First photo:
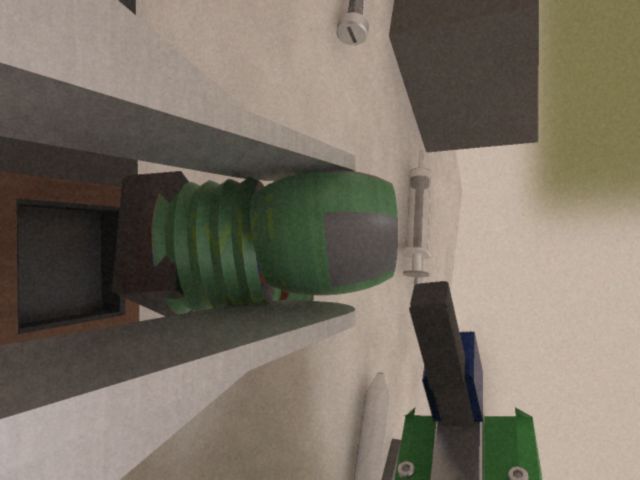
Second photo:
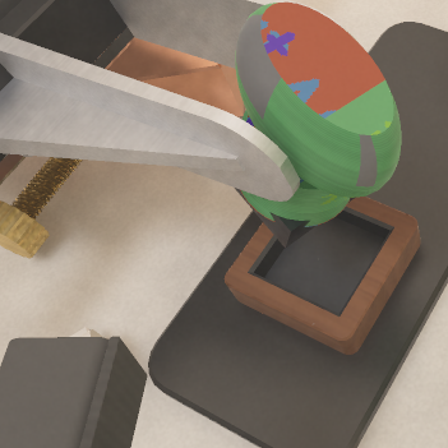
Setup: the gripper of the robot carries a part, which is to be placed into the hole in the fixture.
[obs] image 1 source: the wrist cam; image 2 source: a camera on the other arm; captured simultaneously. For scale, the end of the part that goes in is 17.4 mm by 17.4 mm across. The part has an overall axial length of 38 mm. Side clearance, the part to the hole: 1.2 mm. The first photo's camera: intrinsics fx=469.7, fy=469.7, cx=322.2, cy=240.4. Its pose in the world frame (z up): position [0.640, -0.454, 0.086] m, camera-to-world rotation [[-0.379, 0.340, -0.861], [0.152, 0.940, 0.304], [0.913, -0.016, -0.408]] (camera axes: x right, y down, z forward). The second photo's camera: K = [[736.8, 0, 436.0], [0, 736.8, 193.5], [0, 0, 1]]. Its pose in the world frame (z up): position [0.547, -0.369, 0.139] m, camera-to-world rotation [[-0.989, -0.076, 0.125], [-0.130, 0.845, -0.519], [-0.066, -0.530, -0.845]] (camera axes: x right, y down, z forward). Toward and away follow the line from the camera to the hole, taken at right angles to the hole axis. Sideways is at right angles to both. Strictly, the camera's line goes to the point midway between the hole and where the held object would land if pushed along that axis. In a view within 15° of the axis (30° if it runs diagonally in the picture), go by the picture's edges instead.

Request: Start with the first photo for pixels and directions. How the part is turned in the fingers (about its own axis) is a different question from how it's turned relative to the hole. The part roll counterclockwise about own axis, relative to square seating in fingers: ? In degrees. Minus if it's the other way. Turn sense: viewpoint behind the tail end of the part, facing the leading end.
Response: -19
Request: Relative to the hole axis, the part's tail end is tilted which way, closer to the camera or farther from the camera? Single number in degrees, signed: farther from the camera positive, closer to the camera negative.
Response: 22
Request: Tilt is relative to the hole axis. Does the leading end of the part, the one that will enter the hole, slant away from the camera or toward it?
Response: toward
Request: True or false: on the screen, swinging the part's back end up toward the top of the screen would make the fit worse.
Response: True
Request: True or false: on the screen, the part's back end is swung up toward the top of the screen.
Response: True
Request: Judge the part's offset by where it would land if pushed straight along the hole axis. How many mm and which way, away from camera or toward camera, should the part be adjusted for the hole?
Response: 3.2 mm away from the camera.
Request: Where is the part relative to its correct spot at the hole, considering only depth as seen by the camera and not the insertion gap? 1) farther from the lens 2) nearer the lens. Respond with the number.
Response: 2
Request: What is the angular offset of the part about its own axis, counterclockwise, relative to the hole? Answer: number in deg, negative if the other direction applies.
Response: -18
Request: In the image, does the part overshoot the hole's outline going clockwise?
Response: Yes.
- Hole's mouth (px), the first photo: (77, 263)
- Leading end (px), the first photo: (142, 251)
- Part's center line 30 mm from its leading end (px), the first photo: (336, 237)
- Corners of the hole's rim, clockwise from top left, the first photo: (21, 203), (121, 210), (122, 311), (22, 329)
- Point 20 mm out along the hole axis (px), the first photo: (165, 263)
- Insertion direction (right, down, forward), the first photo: [-0.91, 0.02, 0.41]
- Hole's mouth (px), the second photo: (321, 249)
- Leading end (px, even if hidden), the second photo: (292, 185)
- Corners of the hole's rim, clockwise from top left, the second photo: (306, 193), (389, 228), (338, 312), (252, 271)
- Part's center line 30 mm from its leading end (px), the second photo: (318, 98)
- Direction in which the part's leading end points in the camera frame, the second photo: [-0.29, 0.41, 0.87]
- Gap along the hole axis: 18.5 mm
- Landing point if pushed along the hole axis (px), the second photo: (313, 235)
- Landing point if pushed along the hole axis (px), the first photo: (60, 252)
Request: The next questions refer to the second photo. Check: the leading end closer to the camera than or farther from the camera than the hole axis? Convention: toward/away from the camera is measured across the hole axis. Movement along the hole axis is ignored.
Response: Farther
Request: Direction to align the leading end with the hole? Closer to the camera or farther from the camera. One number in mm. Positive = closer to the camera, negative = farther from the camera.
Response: 3.7
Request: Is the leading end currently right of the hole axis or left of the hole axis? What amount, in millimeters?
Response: Left, 0.4 mm
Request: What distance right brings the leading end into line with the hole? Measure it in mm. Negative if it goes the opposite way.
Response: 0.4
